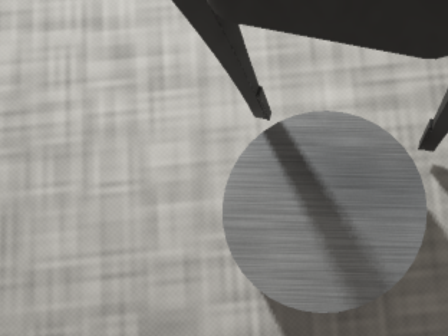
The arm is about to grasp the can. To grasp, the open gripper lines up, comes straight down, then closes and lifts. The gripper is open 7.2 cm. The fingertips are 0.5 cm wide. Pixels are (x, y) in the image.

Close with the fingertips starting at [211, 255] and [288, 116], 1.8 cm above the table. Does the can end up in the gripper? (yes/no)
no
